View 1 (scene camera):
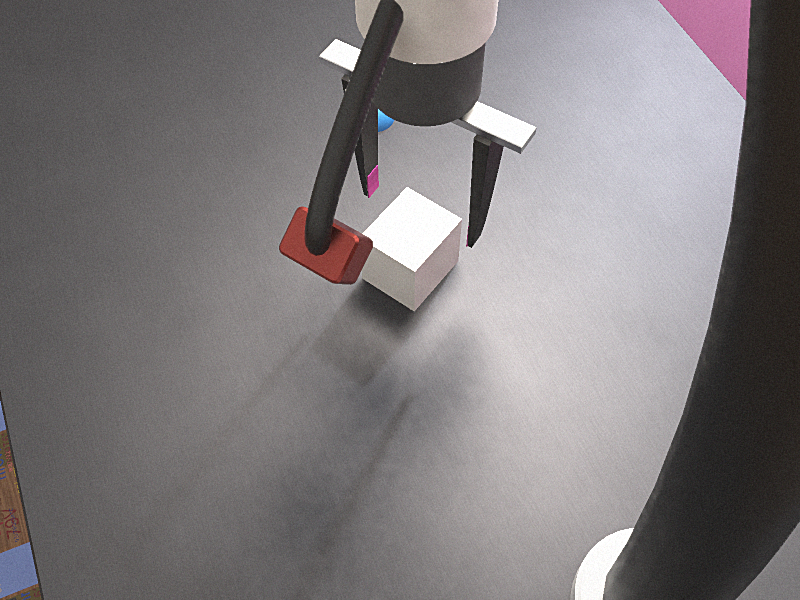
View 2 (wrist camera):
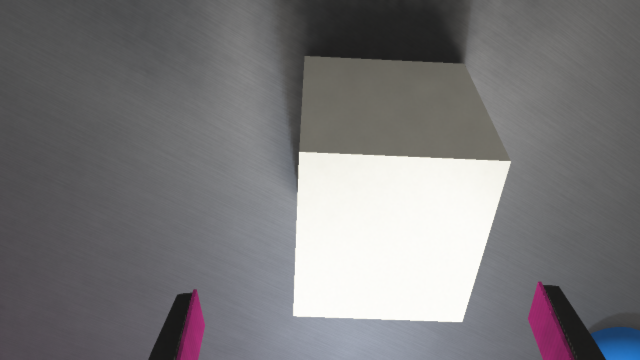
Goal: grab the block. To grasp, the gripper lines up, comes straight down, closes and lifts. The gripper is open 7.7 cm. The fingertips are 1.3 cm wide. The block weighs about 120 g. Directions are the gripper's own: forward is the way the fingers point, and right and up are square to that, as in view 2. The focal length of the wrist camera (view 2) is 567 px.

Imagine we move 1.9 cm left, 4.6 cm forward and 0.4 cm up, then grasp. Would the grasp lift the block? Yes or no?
No

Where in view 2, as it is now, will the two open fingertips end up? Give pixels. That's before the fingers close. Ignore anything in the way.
(162, 179) and (424, 172)

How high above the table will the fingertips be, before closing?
2.3 cm

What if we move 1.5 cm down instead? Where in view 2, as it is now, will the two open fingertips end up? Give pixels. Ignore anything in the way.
(210, 348) and (520, 342)

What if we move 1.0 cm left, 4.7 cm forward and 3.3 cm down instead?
(209, 267) and (440, 261)
